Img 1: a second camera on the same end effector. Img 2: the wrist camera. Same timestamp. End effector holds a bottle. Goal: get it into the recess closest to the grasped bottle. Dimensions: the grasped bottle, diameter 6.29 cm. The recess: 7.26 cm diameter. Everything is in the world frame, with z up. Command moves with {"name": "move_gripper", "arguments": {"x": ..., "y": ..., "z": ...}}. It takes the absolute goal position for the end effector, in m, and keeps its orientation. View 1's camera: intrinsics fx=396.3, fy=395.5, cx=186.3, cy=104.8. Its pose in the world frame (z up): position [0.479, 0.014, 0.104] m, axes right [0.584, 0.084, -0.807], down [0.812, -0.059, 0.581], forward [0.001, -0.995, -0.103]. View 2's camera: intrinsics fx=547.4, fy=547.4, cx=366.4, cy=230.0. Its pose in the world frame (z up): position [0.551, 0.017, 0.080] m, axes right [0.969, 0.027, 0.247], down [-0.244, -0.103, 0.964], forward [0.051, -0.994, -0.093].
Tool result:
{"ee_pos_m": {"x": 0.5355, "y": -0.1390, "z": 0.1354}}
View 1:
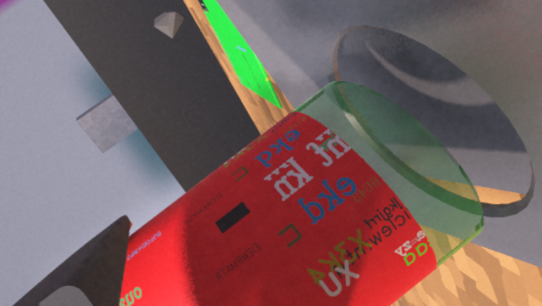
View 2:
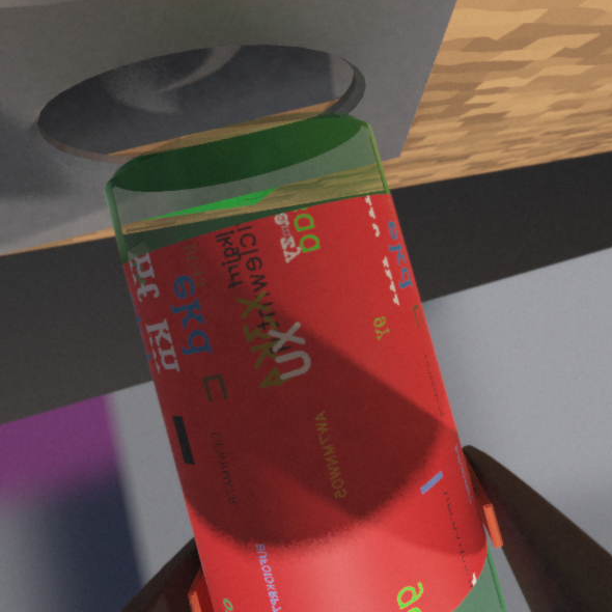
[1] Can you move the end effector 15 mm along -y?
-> {"name": "move_gripper", "arguments": {"x": 0.5355, "y": -0.1540, "z": 0.1354}}
